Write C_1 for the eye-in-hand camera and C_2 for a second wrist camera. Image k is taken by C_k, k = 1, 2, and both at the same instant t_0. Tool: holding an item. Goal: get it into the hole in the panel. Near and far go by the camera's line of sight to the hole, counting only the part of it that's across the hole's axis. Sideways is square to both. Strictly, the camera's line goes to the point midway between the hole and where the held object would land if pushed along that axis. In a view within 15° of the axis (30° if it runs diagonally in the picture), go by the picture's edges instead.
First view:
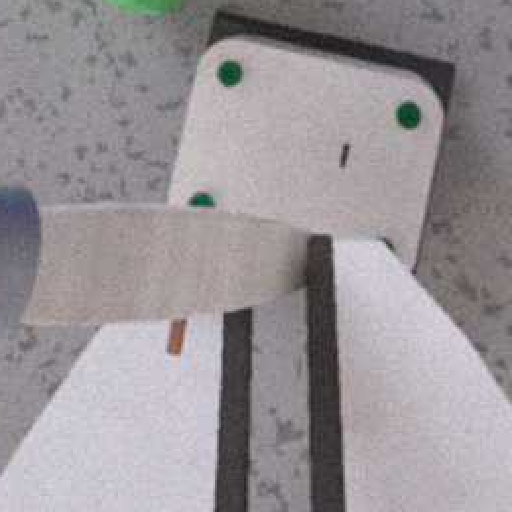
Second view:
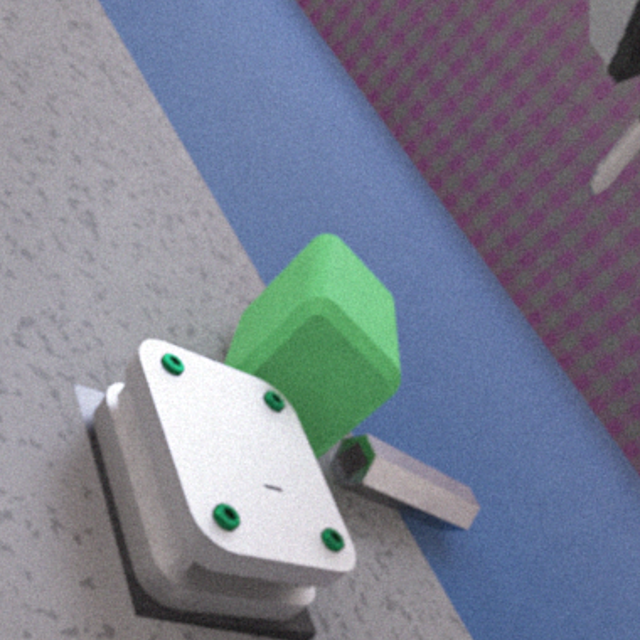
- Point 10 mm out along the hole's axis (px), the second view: [316, 446]
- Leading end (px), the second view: [592, 189]
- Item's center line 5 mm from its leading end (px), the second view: [624, 150]
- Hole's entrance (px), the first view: [344, 155]
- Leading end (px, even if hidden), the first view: [333, 257]
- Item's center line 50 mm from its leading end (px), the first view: [32, 264]

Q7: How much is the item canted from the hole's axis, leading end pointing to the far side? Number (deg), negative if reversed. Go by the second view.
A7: -20
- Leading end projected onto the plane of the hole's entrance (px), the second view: [278, 493]
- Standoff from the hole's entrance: 56.3 mm
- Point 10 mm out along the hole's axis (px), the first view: [341, 168]
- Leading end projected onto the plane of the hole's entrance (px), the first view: [350, 153]
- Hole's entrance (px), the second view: [273, 488]
